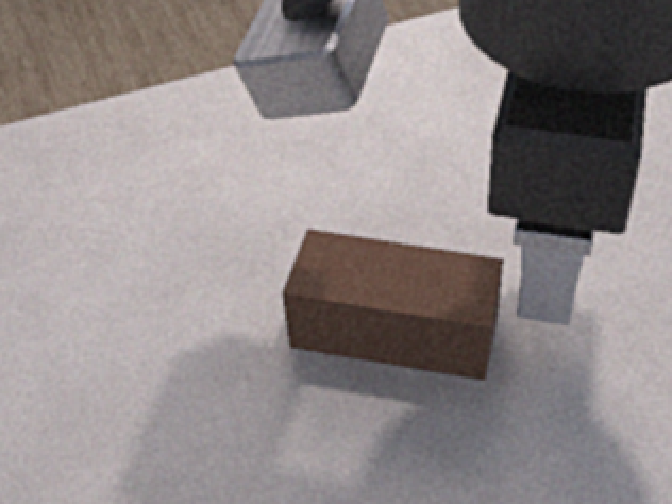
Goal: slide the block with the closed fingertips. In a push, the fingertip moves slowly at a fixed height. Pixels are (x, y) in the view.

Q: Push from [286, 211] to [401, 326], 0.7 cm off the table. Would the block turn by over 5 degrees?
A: Yes.
